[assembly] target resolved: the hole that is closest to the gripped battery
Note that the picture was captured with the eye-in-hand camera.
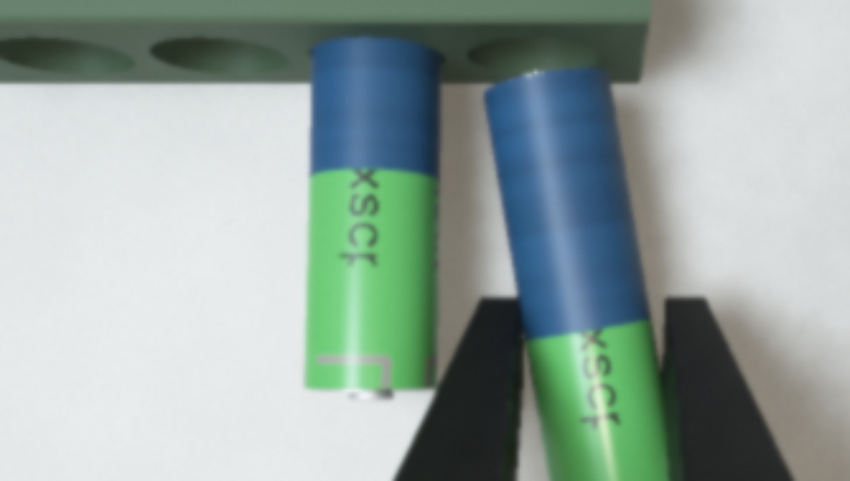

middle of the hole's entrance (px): (534, 57)
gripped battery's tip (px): (545, 81)
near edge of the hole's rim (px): (534, 37)
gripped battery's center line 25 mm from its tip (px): (575, 255)
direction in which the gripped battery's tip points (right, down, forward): [-0.17, -0.99, 0.03]
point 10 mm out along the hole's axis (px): (534, 125)
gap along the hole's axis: 4 mm
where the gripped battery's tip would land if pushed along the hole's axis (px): (546, 57)
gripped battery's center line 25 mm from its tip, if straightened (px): (545, 256)

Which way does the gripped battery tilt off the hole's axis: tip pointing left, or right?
left

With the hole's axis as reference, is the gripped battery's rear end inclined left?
no

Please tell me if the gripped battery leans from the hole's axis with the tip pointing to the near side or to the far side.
near side

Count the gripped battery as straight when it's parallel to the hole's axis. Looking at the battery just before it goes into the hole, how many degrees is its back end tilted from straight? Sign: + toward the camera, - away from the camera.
-4°
